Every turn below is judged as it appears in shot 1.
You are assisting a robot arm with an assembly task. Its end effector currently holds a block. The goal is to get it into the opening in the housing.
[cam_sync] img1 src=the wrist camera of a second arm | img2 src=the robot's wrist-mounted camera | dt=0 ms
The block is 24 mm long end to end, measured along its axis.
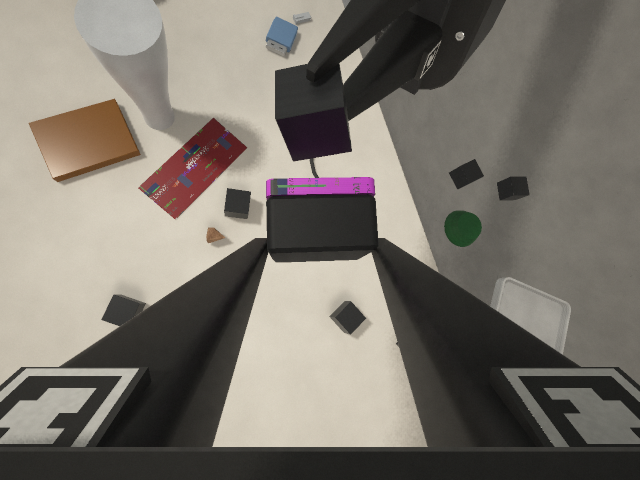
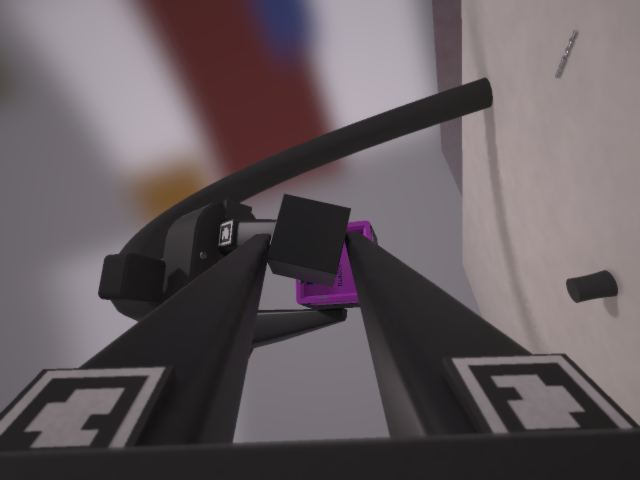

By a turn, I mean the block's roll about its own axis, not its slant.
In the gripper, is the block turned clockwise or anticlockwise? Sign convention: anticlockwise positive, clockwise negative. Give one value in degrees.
+14.4
